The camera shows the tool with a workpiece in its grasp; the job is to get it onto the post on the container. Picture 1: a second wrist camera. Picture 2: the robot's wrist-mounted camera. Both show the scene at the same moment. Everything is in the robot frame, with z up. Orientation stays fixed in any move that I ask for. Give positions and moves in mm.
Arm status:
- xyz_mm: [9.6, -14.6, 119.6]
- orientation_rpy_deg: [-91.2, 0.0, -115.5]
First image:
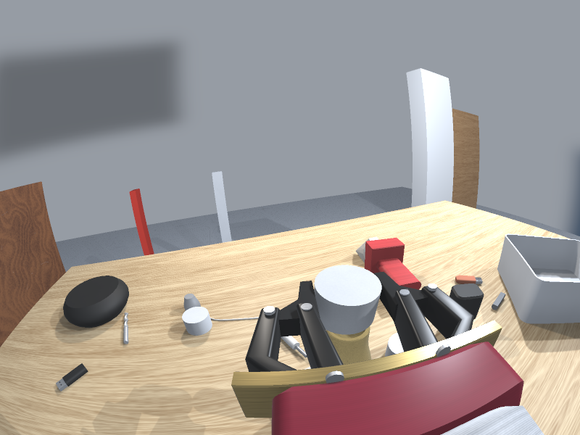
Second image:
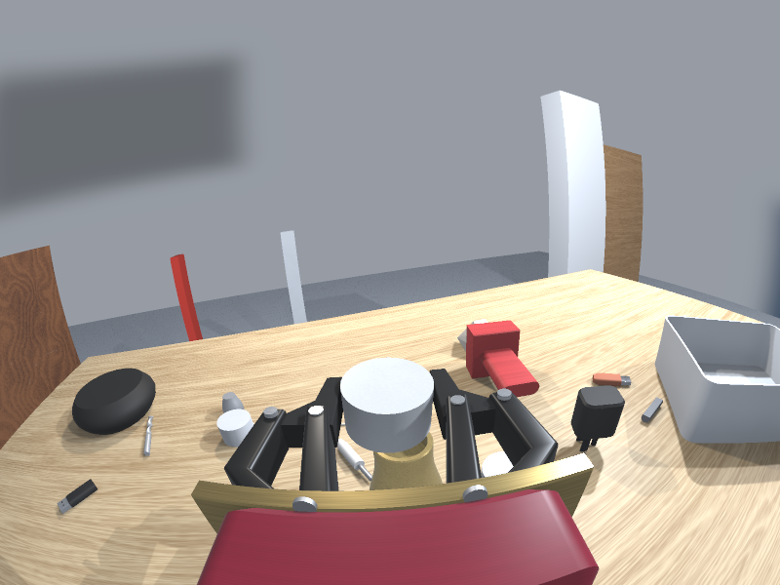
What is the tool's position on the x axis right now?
9.6 mm
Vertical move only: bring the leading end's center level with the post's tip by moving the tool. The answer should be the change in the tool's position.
[0.0, 0.0, -17.7]
